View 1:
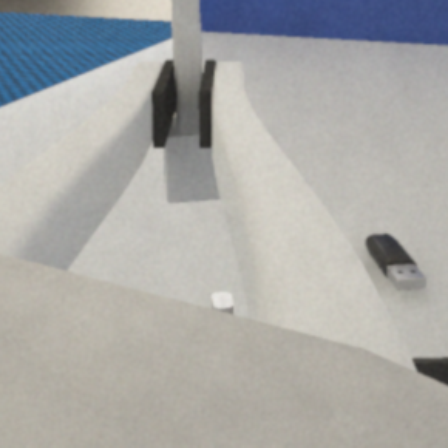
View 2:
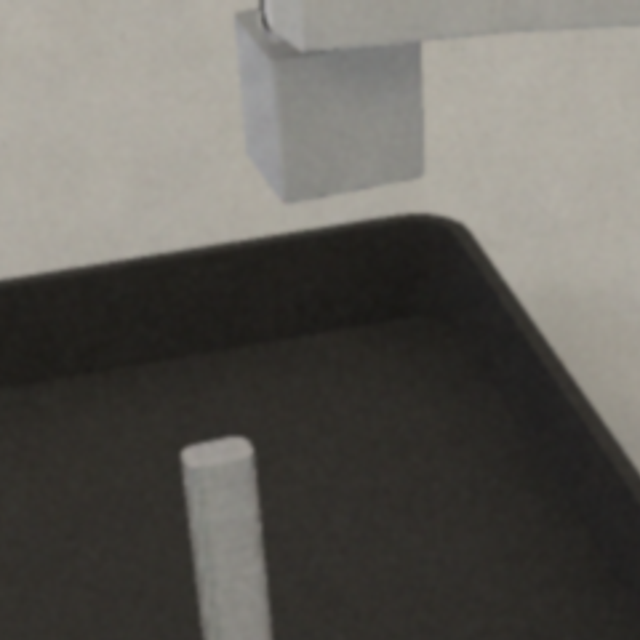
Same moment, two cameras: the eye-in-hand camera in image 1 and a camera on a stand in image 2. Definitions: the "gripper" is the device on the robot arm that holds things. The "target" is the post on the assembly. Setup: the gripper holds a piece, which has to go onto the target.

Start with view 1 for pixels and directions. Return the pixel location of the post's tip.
(222, 299)
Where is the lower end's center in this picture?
(193, 189)
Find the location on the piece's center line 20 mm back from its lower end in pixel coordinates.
(188, 81)
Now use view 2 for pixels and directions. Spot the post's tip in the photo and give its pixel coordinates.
(217, 452)
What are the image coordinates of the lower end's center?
(335, 166)
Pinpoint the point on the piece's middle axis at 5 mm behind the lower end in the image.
(331, 107)
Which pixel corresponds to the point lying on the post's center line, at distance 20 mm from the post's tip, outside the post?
(193, 244)
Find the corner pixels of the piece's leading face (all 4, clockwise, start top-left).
(244, 154), (384, 127), (428, 178), (282, 207)
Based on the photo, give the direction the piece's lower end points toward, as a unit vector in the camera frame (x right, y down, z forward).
[0.02, 0.79, 0.61]
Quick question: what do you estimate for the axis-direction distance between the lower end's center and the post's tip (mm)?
27 mm
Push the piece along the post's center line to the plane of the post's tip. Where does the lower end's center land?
(356, 460)
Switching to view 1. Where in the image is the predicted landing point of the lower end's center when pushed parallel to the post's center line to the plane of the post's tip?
(195, 331)
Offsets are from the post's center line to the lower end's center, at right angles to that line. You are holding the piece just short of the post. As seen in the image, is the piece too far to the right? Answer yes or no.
No
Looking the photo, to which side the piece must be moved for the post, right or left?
Right
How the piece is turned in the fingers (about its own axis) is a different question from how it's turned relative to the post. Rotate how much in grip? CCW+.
-8°
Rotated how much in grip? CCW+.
+8°
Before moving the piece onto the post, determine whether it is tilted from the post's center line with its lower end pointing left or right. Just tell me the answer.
right
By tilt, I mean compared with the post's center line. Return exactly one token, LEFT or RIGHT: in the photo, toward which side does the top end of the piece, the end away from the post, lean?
LEFT
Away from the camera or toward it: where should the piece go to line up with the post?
Away from it
